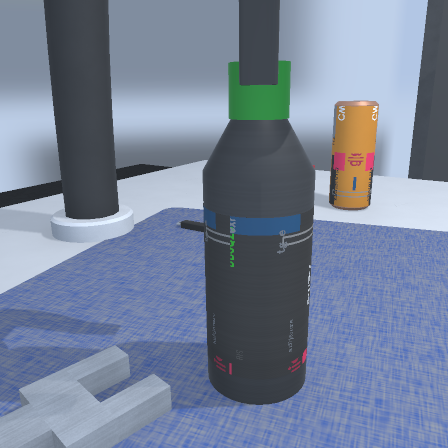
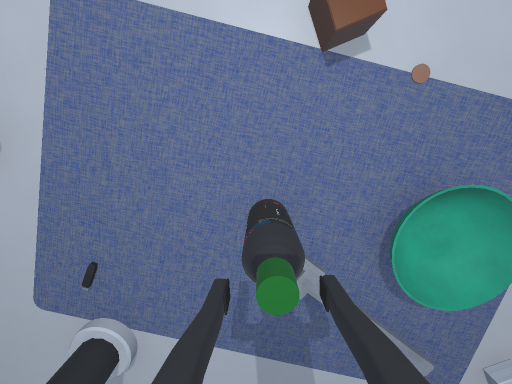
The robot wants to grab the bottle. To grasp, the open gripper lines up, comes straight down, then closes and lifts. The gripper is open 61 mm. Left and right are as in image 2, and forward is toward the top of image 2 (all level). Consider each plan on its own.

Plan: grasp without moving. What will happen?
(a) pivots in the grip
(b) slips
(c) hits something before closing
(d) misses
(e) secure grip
e

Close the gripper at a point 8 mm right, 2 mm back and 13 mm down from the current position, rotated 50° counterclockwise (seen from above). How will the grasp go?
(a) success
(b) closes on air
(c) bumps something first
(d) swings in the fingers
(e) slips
a

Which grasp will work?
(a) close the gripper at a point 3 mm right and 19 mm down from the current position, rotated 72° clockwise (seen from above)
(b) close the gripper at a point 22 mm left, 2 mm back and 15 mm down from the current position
(a)

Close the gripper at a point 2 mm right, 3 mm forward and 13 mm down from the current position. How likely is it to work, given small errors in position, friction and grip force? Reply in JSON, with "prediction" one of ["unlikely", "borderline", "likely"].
{"prediction": "likely"}

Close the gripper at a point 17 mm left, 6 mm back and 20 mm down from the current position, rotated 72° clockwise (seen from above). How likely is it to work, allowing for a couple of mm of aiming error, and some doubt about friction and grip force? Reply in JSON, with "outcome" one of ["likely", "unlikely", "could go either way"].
{"outcome": "unlikely"}

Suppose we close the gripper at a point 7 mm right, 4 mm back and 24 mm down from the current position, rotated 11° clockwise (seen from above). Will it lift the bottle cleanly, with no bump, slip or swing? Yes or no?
Yes

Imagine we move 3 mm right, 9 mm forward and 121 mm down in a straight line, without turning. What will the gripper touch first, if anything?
The bottle

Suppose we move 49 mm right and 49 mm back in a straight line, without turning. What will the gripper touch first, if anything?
Nothing
